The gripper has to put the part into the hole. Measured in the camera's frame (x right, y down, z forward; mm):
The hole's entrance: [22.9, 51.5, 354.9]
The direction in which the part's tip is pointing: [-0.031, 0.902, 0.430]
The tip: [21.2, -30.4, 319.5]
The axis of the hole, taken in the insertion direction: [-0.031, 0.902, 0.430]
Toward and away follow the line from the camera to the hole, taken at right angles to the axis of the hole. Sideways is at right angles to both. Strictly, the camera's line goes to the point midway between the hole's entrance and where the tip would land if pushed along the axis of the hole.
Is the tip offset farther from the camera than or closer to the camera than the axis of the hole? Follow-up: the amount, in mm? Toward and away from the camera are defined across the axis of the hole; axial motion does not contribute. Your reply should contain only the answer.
2.9 mm farther

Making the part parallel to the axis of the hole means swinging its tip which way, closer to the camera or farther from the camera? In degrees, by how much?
0 degrees

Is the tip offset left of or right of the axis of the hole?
Left
